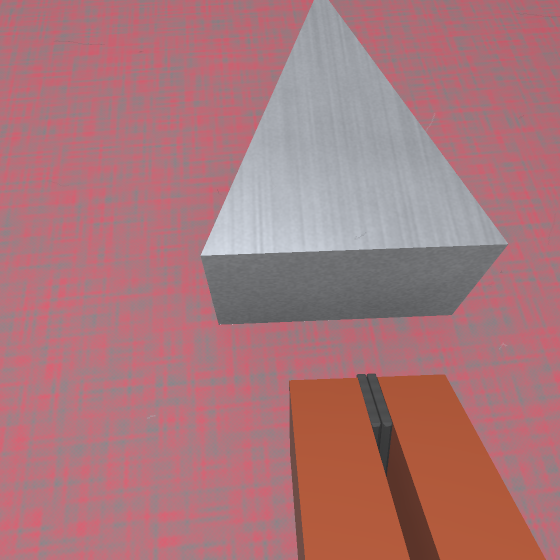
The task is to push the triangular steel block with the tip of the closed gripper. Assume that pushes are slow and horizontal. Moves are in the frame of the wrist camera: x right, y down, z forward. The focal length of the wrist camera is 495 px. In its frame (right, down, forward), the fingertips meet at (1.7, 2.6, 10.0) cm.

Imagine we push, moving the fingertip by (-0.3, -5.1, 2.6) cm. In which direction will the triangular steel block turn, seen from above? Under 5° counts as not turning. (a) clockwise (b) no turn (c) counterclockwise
b
